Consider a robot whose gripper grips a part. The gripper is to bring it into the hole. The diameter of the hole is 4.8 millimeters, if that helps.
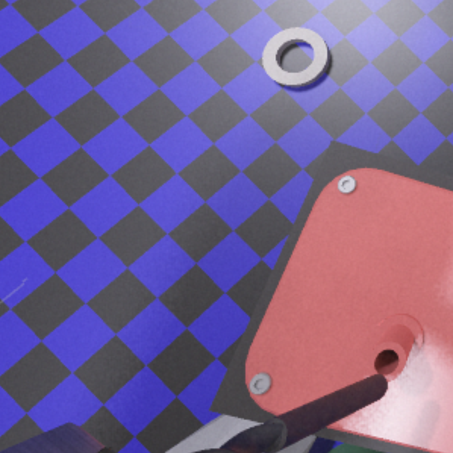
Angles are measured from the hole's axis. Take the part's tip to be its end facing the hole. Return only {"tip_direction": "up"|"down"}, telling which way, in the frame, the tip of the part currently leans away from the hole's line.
{"tip_direction": "down"}

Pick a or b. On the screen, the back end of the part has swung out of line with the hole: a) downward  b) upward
b

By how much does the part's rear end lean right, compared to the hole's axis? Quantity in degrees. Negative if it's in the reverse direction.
-20

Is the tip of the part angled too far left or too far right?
Too far right

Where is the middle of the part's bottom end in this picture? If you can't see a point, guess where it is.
(377, 386)

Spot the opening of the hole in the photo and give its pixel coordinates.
(386, 362)

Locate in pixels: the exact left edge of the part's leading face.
(368, 386)

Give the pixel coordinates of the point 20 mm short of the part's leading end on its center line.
(314, 416)

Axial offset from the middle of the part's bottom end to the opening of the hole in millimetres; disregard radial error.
Hard to tell when looking along the axis: probably 8 to 24 mm. A look from the side would help.

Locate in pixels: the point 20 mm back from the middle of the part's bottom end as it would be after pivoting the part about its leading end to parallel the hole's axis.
(359, 424)

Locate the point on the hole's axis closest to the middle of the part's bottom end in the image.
(376, 383)

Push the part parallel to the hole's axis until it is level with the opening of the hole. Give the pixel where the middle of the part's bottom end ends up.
(387, 365)

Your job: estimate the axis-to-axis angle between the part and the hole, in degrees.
20
